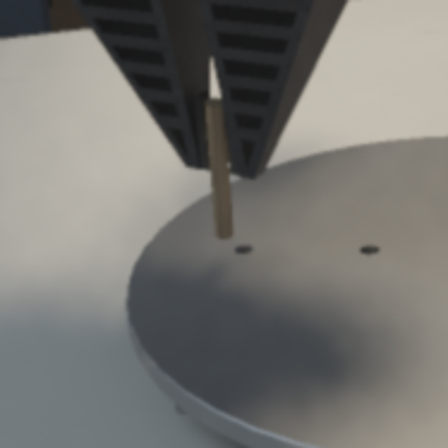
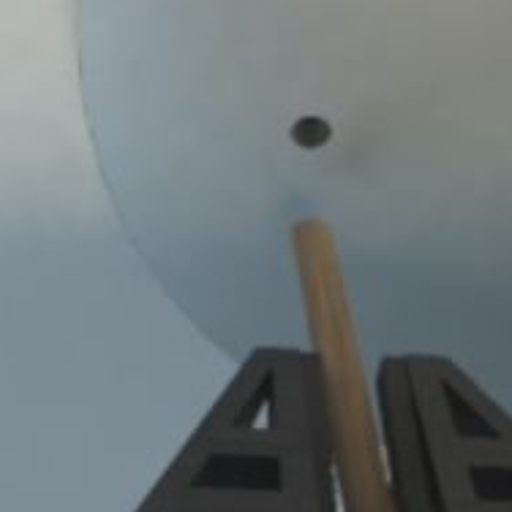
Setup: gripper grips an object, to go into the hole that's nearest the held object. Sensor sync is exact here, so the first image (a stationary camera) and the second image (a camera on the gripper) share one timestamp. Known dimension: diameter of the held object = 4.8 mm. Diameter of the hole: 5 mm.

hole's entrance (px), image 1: (243, 249)
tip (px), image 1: (224, 234)
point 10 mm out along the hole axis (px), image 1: (240, 214)
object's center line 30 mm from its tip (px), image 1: (217, 132)
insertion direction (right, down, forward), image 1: [0.12, 0.95, 0.29]
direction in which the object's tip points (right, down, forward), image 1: [0.10, 0.90, 0.43]
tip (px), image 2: (309, 231)
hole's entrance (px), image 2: (311, 132)
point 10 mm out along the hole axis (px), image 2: (317, 186)
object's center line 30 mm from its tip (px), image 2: (360, 468)
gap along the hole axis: 8.4 mm
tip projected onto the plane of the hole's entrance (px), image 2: (304, 185)
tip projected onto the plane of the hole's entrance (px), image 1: (227, 263)

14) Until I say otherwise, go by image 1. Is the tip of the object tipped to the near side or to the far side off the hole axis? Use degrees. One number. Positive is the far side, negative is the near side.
9

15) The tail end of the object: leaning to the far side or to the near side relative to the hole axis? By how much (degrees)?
near side, 9°

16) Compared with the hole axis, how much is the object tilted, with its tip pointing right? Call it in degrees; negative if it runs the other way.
-2

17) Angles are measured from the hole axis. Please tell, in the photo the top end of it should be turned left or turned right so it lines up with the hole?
left

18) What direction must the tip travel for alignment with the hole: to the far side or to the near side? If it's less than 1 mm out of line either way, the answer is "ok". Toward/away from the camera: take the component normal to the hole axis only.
far side

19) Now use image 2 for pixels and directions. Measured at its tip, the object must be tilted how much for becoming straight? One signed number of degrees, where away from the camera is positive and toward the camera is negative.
+7°

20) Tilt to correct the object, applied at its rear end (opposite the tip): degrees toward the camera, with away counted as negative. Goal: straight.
7°
